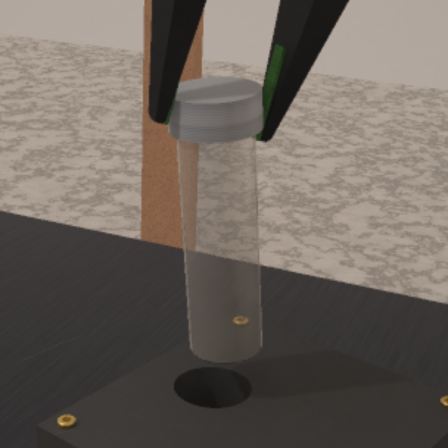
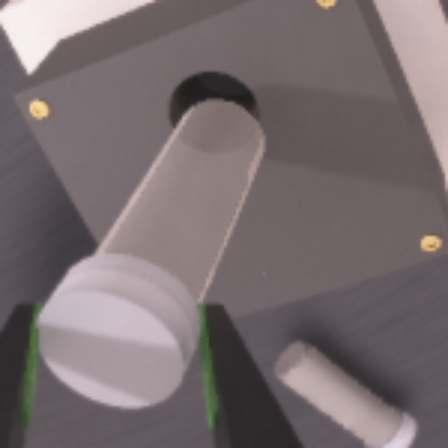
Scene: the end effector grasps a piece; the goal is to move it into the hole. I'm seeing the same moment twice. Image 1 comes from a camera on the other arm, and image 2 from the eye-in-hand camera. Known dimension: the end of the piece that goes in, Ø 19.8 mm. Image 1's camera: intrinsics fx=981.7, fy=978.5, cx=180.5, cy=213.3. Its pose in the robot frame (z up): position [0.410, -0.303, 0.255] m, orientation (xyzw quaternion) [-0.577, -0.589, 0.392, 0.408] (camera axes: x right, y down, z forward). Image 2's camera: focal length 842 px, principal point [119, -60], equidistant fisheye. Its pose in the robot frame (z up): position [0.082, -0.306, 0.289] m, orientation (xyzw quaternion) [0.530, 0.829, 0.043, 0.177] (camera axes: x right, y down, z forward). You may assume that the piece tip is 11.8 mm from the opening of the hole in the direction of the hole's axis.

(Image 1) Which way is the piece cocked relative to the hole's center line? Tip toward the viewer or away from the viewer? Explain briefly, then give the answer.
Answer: If it were straight, the piece would be seen about 61° from end-on
It's seen about 59° from end-on
Its rear end leans 61 - 59 = 2° toward the viewer, so its tip points away from the viewer
So: away

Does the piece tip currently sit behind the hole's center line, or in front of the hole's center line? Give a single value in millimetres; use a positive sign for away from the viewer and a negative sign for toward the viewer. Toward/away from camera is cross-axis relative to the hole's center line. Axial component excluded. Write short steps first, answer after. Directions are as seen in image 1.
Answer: Image 1: tip at [226, 346], hole at [212, 386]
Image 2: tip at [221, 138], hole at [213, 113]
Let g be the gap along the axis, d the offset away from image 1's camera, and s the offset to the right in image 1
s ≈ 3.2 mm
In image 1 it looks 11.0 mm out along the axis: 0.86 g + 0.52 d = 11.0
In image 2 it looks 4.7 mm out along the axis: 0.47 g - 0.86 d + 0.19 s = 4.7
Solving: g = 11.8 mm, d = 1.7 mm
So: 1.7

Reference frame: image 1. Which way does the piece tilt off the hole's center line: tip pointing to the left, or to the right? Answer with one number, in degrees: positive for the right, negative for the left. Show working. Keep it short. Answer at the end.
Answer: Tip at [226, 346]
50 mm back along its center line: [217, 176]
If it were straight, that would be at [234, 174]
The difference has a component of 16.8 px to the left
At about 3.93 px/mm, that's 16.8 / 3.93 = 4.3 mm
Its rear end leans asin(4.3 / 50) = 5° that way, so its tip points to the right
So: 5

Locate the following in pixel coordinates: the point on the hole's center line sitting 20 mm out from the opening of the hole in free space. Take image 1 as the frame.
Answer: [215, 322]

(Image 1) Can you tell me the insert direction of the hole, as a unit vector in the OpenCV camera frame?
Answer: [-0.03, 0.93, 0.36]

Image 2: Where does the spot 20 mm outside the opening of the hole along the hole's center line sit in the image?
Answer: [199, 154]

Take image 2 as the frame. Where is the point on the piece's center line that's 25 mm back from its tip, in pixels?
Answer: [192, 195]

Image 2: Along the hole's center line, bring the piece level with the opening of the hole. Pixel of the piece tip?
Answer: [228, 114]

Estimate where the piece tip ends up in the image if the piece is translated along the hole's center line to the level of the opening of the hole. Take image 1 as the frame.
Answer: [224, 384]
